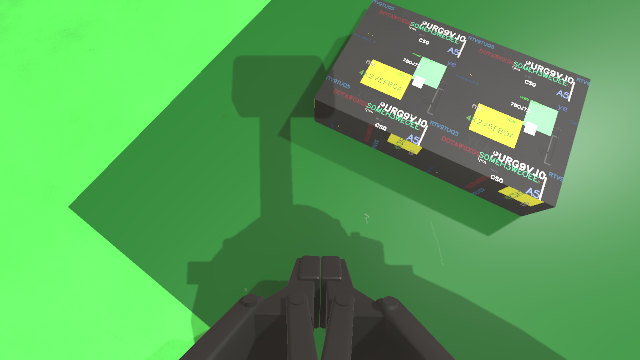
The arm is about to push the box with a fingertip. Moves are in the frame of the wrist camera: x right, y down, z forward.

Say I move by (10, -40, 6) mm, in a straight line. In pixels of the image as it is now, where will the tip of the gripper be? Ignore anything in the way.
(343, 185)

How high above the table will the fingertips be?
21 mm

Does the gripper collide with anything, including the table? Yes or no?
No

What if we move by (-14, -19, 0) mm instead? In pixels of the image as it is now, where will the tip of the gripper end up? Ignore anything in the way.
(286, 234)
